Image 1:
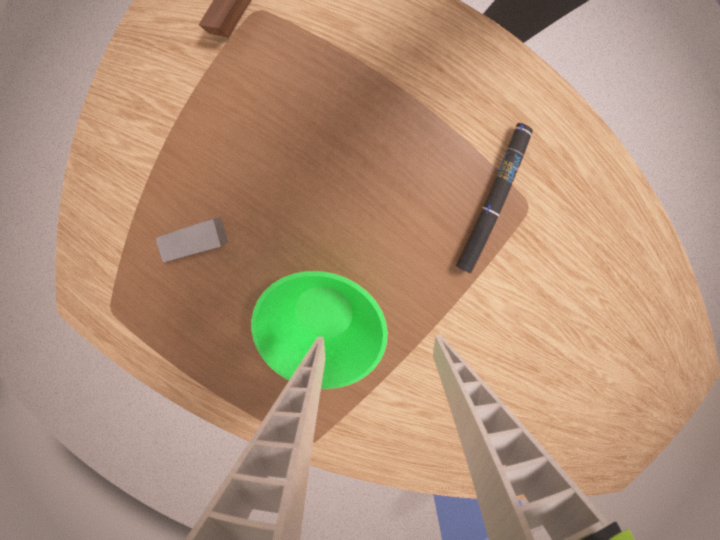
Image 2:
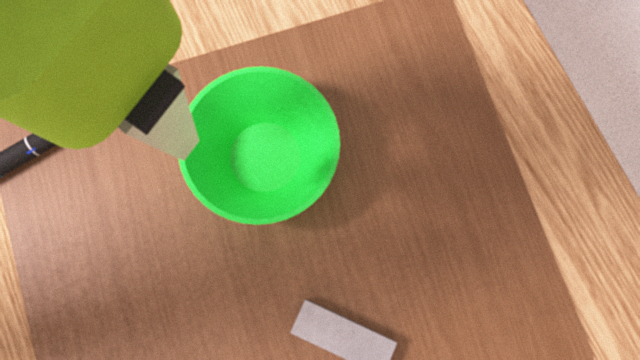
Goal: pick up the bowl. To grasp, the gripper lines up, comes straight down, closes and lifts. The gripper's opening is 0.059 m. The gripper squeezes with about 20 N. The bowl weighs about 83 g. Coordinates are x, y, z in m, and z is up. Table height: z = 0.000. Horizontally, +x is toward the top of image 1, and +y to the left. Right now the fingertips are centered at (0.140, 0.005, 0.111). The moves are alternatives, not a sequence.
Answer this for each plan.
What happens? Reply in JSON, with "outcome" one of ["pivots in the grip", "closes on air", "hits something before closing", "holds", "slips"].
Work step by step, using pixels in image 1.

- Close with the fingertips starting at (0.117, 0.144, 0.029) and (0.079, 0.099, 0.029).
Open fingertips: (215, 312) and (268, 351)
Their height above the table: 0.029 m
Way in: a finger hits the bowl at (267, 357).
Answer: {"outcome": "hits something before closing"}

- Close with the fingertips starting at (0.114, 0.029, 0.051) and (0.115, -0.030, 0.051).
Open fingertips: (342, 333) and (419, 331)
Their height above the table: 0.051 m
Way in: clear.
Between the pads: nothing. They close 0.005 m short of it.
Answer: {"outcome": "closes on air"}
